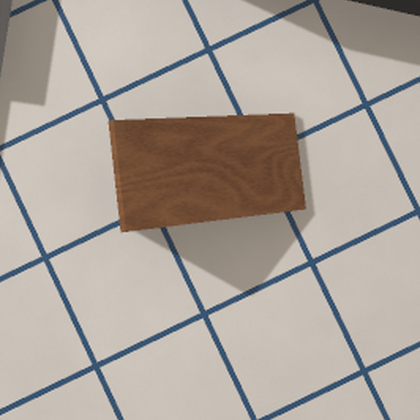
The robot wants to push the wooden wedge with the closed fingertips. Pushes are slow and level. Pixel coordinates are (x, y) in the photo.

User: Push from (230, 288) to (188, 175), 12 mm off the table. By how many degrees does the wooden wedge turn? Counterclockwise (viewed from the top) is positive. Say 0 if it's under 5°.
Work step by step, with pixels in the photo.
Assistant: In the photo, it goes mostly up.
The center of mass is at (188, 172).
The push's line passes through the center of mass.
Pushing up, through the center of mass, slides it with almost no turn.
Answer: 0
